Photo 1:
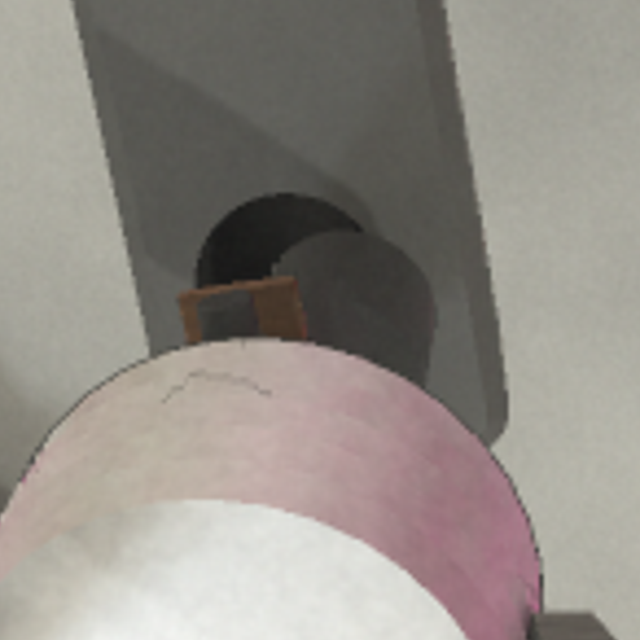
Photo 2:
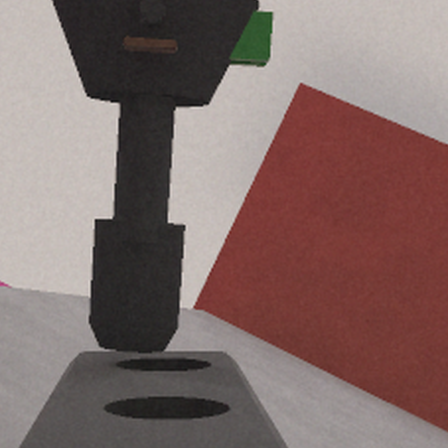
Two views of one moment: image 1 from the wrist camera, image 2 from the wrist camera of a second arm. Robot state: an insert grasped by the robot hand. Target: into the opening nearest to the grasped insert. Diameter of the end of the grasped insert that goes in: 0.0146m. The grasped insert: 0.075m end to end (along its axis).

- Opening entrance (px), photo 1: [288, 282]
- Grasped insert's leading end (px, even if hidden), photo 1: [350, 301]
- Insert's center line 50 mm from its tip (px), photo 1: [278, 557]
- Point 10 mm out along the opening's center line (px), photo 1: [281, 322]
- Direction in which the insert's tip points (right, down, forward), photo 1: [0.15, -0.32, 0.94]
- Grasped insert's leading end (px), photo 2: [132, 347]
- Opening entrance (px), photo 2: [163, 364]
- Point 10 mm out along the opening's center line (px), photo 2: [163, 302]
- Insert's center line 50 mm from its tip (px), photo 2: [152, 33]
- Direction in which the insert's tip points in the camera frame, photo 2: [-0.07, 0.99, 0.14]
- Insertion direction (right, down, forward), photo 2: [0.00, 0.99, 0.12]
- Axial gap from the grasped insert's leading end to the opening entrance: 2.5 mm
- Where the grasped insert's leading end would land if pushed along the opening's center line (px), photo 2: [132, 362]
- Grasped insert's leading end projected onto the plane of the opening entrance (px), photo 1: [351, 291]
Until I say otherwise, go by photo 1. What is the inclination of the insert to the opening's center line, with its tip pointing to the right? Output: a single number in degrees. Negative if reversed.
+4
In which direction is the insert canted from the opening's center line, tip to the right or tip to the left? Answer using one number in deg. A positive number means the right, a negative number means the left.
+4
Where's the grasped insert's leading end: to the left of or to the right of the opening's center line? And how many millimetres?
Right, 5.4 mm
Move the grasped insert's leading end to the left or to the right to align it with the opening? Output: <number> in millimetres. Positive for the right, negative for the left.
-5.4
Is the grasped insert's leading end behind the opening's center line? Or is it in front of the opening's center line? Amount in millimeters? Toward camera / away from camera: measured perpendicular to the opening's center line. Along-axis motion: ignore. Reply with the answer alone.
Behind, 0.1 mm
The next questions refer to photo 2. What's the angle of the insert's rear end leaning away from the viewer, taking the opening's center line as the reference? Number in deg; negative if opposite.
-1
